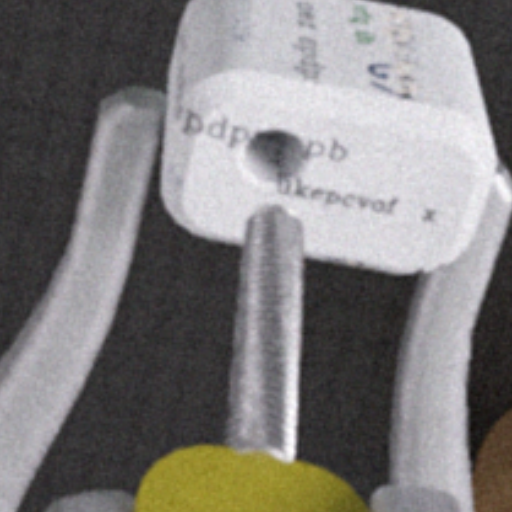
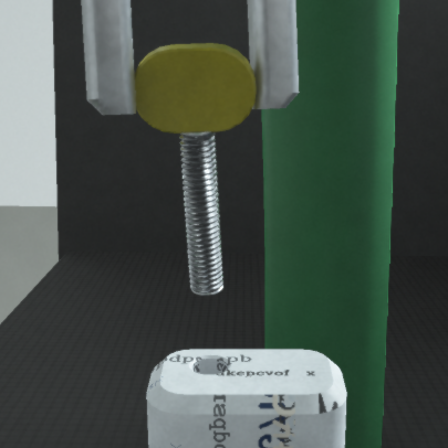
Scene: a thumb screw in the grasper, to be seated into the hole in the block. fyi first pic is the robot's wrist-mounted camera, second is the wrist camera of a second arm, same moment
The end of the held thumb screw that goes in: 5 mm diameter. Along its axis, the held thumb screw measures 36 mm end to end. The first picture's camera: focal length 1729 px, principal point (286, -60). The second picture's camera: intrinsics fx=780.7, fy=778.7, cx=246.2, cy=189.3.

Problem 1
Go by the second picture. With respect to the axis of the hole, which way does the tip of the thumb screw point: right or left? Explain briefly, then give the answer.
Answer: Tip at (206, 287)
30 mm back along its center line: (194, 93)
If it were straight, that would be at (204, 86)
The difference has a component of 9.4 px left
At about 7.34 px/mm, that's 9.4 / 7.34 = 1.3 mm
Its tail end leans asin(1.3 / 30) = 2° that way, so its tip points right
Final answer: Right
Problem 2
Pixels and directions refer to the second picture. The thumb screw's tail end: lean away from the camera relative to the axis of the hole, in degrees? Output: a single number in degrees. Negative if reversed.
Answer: -8
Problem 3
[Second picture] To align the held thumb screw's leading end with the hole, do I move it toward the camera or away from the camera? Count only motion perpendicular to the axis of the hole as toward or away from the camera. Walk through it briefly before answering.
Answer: The second picture: tip at (206, 287), hole at (210, 364)
The first picture: tip at (275, 225), hole at (273, 158)
Let g be the gap along the axis, d the offset away from the second picture's camera, and s the offset to the right in the second picture
s ≈ -0.3 mm
In the second picture it looks 11.2 mm out along the axis: 0.89 g + 0.46 d = 11.2
In the first picture it looks 5.4 mm out along the axis: 0.54 g - 0.83 d + 0.17 s = 5.4
Solving: g = 12.0 mm, d = 1.2 mm
Final answer: Toward
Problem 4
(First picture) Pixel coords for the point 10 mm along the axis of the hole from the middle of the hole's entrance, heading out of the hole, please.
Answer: (275, 224)
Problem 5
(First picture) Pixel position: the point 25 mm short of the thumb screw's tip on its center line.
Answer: (258, 471)
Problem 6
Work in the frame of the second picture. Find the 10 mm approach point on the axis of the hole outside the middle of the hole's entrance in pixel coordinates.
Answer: (209, 303)
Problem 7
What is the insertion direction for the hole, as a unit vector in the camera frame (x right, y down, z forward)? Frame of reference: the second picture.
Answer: [0.00, 0.97, 0.26]
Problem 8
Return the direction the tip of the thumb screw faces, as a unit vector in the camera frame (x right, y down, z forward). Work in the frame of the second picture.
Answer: [0.04, 0.92, 0.39]
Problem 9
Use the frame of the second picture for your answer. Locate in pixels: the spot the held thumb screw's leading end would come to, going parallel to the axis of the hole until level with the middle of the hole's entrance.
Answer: (207, 361)
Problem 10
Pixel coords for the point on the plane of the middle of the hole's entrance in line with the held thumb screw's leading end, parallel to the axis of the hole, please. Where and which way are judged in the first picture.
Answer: (272, 146)
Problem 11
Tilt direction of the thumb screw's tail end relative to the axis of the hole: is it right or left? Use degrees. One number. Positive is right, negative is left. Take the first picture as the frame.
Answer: -4
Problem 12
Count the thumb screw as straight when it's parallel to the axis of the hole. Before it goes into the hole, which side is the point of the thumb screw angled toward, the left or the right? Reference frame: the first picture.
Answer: It's angled toward the right.
